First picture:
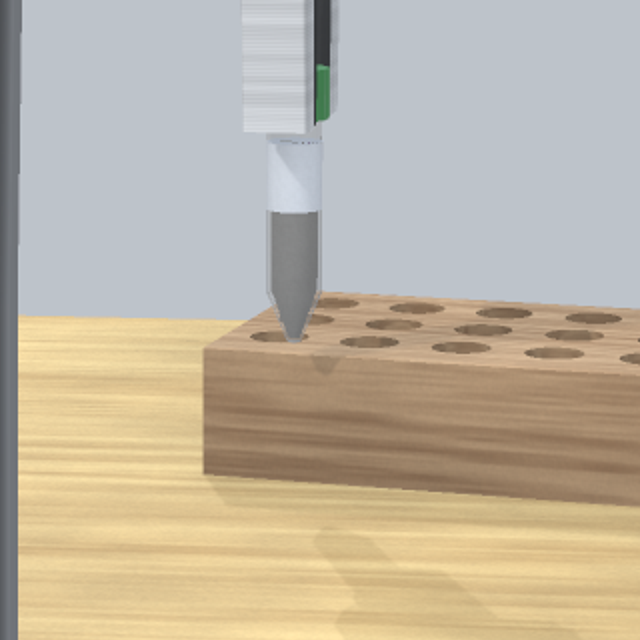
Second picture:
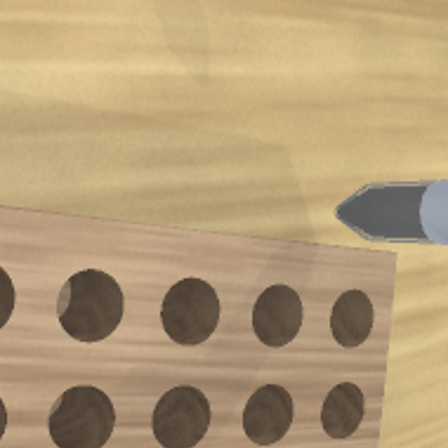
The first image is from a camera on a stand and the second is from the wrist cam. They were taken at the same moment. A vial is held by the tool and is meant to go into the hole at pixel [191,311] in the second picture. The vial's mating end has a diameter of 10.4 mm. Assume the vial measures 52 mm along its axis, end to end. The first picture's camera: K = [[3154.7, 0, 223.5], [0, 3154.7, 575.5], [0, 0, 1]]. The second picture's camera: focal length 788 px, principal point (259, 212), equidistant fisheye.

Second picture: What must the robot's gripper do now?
Shift the vial 19.6 mm down in the image and 28.0 mm toward the camera. Then slide it straight in.
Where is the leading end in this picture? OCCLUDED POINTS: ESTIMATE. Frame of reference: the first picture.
(293, 341)
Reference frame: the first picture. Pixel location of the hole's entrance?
(461, 347)
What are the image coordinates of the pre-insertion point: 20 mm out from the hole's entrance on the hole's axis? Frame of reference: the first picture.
(463, 244)
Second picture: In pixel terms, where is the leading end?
(339, 212)
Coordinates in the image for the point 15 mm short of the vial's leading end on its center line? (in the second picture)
(396, 212)
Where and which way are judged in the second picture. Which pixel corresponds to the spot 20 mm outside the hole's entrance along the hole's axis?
(260, 326)
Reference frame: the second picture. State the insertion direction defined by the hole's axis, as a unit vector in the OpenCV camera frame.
[-0.58, 0.00, 0.81]
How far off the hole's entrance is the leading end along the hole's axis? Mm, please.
3.4 mm
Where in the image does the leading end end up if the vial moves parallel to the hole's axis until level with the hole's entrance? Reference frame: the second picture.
(327, 212)
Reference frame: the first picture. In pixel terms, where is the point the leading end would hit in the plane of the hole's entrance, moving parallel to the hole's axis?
(293, 359)
